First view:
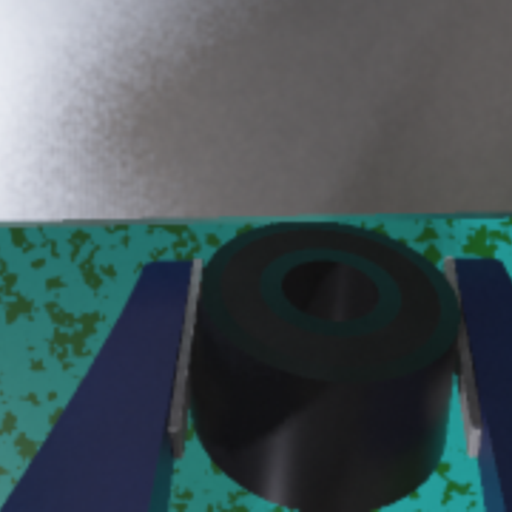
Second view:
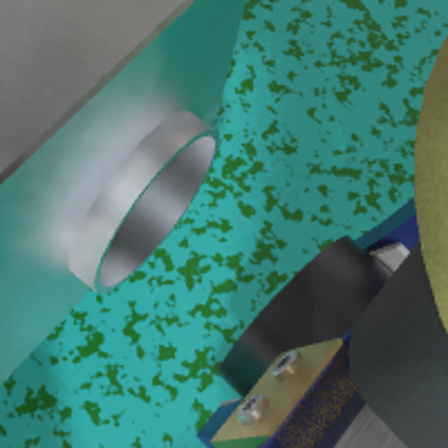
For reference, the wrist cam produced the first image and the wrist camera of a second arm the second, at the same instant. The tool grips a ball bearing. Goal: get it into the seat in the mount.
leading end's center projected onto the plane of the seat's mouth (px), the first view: (327, 76)
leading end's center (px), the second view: (284, 305)
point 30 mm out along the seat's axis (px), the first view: (325, 314)
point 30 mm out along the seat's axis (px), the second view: (297, 316)
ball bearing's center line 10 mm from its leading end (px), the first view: (322, 364)
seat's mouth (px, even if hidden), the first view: (322, 79)
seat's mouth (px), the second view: (158, 212)
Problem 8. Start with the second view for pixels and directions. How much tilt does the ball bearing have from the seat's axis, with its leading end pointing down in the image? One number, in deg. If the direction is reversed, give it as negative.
-7
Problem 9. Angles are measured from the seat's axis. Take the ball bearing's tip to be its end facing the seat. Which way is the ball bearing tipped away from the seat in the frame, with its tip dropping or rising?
rising
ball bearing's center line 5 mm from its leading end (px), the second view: (306, 326)
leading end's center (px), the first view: (330, 288)
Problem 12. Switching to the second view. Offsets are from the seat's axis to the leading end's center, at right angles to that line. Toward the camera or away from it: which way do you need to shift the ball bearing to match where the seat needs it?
Toward
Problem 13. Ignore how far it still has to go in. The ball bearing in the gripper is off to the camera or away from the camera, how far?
Away from the camera, 1.1 mm.
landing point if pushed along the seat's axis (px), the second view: (160, 212)
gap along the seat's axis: 27.2 mm
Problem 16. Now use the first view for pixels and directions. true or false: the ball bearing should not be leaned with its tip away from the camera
false
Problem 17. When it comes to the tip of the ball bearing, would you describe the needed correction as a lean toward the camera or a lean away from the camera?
Away
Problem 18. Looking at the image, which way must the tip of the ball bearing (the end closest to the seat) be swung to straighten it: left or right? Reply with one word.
left
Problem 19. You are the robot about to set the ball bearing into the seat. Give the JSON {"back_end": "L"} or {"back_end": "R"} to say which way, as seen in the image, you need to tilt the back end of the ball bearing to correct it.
{"back_end": "R"}
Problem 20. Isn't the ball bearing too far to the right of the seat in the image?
Yes
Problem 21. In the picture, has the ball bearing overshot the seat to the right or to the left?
It has overshot to the right.
